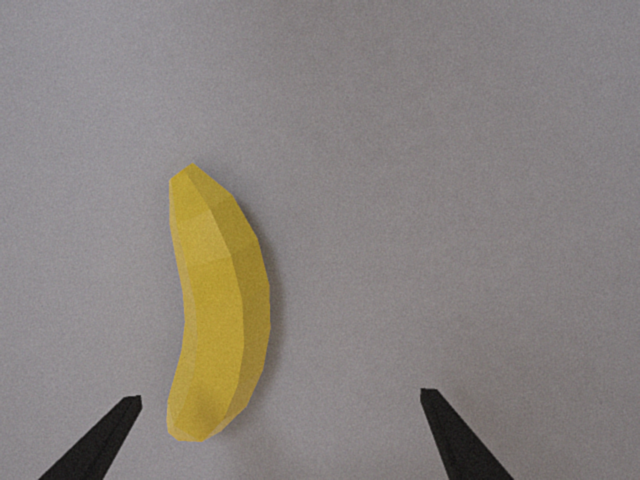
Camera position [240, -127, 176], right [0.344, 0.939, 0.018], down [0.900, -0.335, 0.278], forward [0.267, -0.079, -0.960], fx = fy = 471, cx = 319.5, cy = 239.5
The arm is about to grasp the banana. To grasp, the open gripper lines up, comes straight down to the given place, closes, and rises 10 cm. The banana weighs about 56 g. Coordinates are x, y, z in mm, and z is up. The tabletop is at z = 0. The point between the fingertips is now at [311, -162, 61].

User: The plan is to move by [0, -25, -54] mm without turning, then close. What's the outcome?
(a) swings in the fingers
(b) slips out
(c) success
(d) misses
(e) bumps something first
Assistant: c
